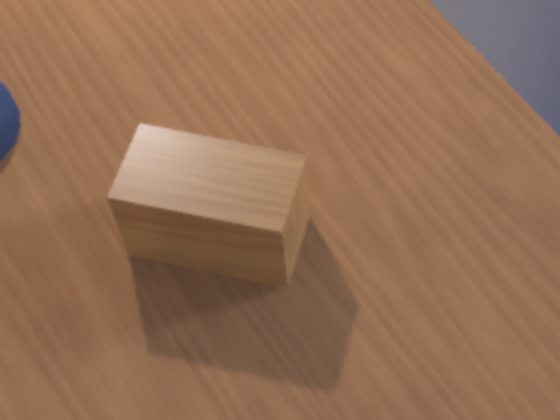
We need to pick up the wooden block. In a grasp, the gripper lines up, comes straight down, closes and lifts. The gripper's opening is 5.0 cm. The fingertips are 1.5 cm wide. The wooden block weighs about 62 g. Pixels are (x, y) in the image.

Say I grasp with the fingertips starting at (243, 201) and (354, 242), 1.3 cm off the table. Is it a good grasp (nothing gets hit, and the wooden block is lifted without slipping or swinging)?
No.
